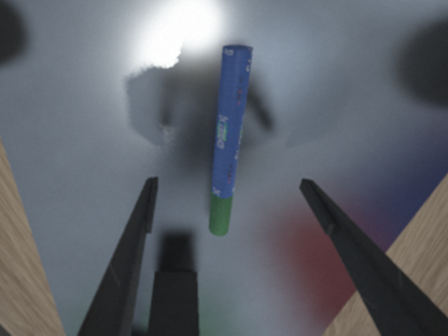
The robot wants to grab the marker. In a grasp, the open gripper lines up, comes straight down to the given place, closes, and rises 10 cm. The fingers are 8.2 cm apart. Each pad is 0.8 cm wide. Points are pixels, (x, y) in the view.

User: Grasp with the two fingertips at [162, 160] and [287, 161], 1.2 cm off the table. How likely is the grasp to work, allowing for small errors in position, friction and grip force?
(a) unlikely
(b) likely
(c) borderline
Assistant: c
